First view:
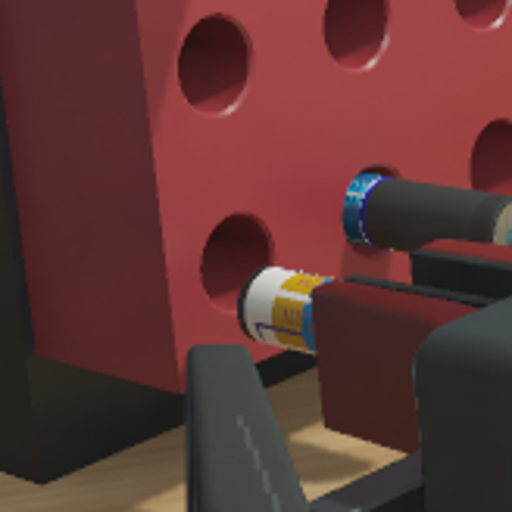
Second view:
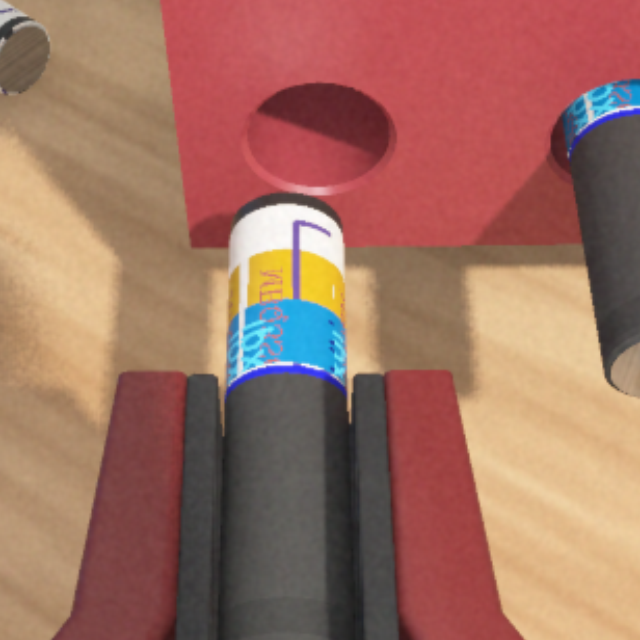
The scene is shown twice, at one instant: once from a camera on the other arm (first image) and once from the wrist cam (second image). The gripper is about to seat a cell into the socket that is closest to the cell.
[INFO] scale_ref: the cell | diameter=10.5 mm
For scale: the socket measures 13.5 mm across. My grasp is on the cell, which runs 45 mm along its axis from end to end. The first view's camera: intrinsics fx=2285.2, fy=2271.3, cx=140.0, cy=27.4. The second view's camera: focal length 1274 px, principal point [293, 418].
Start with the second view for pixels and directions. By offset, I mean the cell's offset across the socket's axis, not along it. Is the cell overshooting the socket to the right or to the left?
left
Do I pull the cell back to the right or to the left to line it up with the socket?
right
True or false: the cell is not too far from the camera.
False
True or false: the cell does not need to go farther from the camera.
True
